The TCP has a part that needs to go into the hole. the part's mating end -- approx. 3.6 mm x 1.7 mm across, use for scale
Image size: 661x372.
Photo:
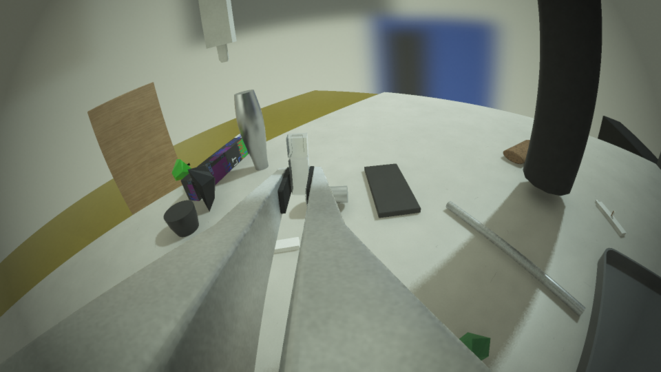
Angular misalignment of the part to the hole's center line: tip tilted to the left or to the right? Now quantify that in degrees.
4.3° right
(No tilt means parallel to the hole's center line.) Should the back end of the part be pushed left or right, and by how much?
Right, 4.3°
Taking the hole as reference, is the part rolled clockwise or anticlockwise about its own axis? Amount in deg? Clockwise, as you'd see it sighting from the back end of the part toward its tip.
Unclear from this view: probably between 36.0° clockwise and 9.0° anticlockwise. A closer look or another angle would help.
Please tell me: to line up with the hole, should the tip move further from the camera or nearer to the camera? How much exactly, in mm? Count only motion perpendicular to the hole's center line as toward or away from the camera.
10 mm nearer
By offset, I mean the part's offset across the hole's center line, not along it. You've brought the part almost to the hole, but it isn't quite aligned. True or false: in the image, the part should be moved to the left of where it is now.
False
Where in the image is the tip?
[224, 62]
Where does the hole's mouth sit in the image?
[296, 135]
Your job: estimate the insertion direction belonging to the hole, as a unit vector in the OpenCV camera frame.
[0.01, 0.85, 0.53]
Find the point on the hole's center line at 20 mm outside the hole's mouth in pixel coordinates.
[293, 78]
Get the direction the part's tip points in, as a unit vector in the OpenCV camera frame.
[0.06, 0.79, 0.61]
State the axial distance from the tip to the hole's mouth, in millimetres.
28
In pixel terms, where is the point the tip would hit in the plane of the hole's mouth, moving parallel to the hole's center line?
[235, 135]
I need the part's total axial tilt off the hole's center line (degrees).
6.4
